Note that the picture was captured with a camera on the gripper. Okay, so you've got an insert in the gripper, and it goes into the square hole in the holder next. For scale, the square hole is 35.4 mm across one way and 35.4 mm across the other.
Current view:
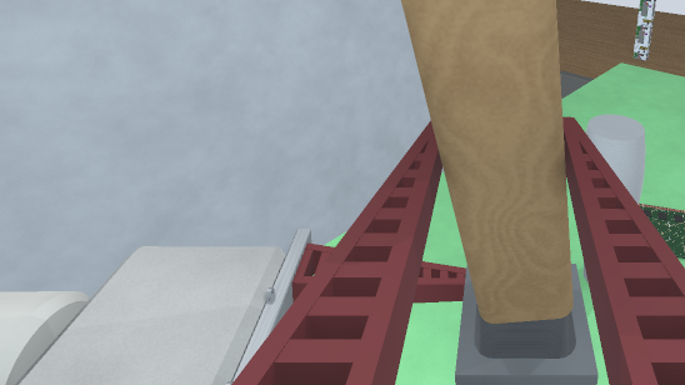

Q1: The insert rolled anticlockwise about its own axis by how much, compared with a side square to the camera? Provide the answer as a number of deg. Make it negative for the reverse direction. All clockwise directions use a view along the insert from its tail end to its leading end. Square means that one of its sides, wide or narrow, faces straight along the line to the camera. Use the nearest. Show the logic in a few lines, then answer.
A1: Across its leading end, its midline runs from (480, 280) to (568, 273)
Square to the camera, that would run from (480, 284) to (568, 269)
So it's rolled about 5° clockwise
Final answer: -5

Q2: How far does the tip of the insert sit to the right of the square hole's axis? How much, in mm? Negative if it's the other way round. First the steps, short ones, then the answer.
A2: Leading end at (524, 276), square hole at (523, 311)
Gap along the axis ≈ 12.5 mm
Pushed straight in, it lands at (523, 301)
Its miss has a component of 0.5 px to the left
Scale that way ≈ 2.67 px/mm
Offset = 0.5 / 2.67 = 0.2 mm
Final answer: -0.2

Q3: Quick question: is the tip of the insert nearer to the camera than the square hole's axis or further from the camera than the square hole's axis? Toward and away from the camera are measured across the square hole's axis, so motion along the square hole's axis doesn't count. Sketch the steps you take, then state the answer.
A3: Leading end at (524, 276), square hole at (523, 311)
Gap along the axis ≈ 12.5 mm
Pushed straight in, it lands at (523, 301)
Its miss has a component of 9.9 px further from the camera
Scale that way ≈ 2.31 px/mm
Offset = 9.9 / 2.31 = 4.3 mm
Final answer: further

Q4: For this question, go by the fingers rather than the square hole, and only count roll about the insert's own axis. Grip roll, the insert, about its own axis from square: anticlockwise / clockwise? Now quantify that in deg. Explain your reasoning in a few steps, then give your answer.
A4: Across its leading end, its midline runs from (480, 280) to (568, 273)
Square in the fingers, that would run from (480, 280) to (569, 273)
So it's rolled about 1° anticlockwise
Final answer: anticlockwise, 1 deg

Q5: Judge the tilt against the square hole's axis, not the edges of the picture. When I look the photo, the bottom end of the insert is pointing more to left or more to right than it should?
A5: right

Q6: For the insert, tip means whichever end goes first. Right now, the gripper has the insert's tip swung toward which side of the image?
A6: Right

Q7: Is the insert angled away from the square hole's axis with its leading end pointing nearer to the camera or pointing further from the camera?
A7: further

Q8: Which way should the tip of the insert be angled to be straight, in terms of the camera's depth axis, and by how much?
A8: Toward the camera, 9°

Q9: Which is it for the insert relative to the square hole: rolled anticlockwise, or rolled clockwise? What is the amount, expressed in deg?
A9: 0 deg
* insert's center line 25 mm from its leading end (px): (517, 230)
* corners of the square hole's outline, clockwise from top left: (478, 273), (565, 273), (579, 358), (472, 358)
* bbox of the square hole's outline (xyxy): [472, 273, 579, 358]
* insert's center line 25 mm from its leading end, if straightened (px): (526, 222)
